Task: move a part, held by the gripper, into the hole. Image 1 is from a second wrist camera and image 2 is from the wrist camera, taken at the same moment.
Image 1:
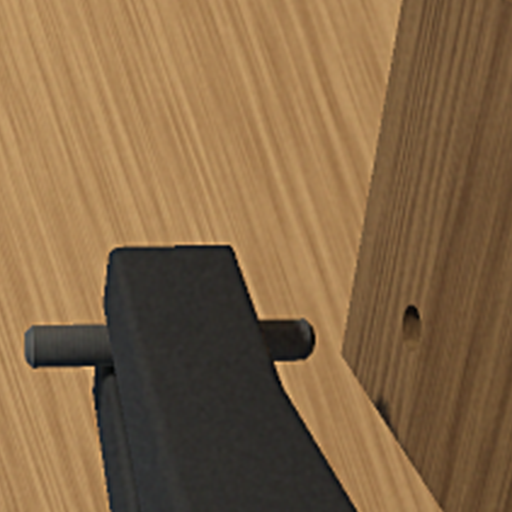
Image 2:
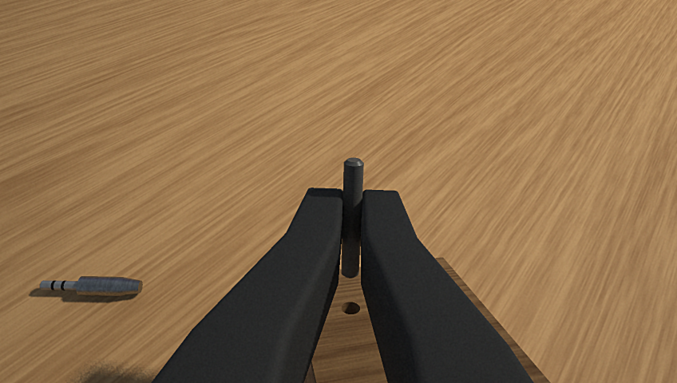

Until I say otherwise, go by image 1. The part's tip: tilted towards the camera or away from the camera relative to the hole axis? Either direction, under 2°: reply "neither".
neither
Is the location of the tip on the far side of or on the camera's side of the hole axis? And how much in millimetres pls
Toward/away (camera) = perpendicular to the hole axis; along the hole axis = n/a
camera's side, 0.3 mm
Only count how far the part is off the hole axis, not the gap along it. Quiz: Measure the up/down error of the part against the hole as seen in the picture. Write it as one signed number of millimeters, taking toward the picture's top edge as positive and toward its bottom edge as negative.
-1.1 mm
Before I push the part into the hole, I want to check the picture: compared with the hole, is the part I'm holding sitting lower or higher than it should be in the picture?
lower
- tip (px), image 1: (310, 339)
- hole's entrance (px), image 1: (411, 327)
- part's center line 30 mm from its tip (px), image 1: (65, 346)
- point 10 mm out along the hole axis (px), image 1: (330, 330)
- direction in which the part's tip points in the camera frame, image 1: [1.00, -0.03, 0.05]
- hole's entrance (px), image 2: (350, 308)
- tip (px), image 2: (349, 274)
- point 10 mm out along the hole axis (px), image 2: (351, 280)
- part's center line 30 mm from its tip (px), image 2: (353, 177)
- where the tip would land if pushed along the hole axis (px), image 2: (348, 310)
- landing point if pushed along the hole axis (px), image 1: (412, 336)
